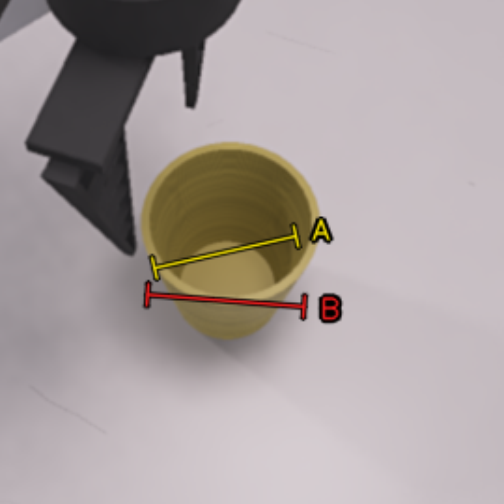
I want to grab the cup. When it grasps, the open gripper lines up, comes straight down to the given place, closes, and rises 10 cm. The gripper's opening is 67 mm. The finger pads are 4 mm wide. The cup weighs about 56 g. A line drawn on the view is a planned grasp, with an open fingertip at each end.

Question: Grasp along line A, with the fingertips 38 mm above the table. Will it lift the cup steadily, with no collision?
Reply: No
